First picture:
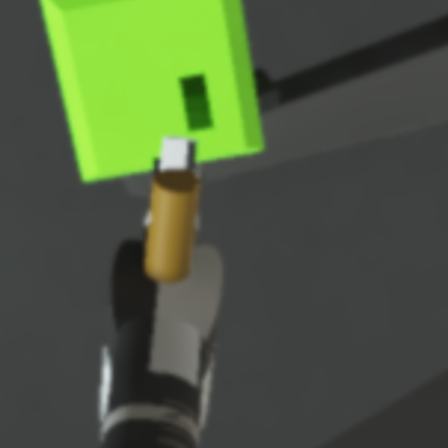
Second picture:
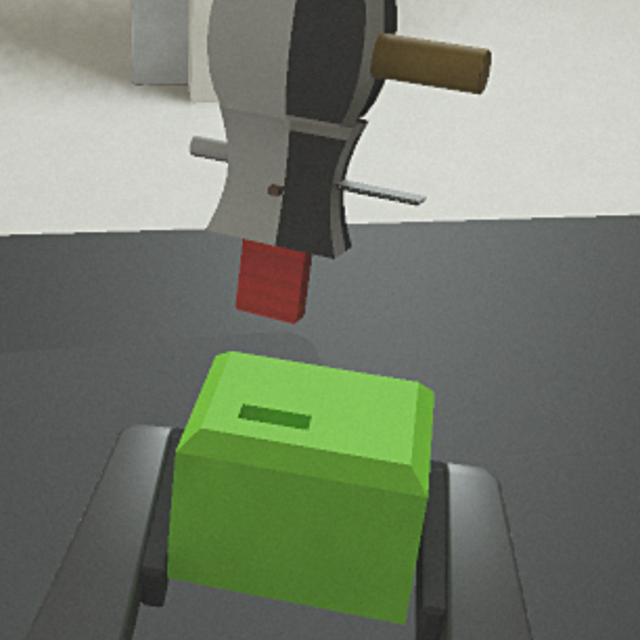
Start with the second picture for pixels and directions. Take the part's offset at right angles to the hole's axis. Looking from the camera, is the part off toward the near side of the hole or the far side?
Far side
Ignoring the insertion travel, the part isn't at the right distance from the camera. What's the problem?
It's too far from the camera.
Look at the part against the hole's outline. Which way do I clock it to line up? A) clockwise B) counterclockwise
B
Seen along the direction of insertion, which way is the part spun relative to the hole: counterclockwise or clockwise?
It's spun clockwise.
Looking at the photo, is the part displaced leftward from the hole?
Yes
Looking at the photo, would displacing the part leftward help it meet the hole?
No
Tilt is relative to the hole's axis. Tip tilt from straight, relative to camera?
6.2° toward the camera.
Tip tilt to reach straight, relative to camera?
6.2° away from the camera.
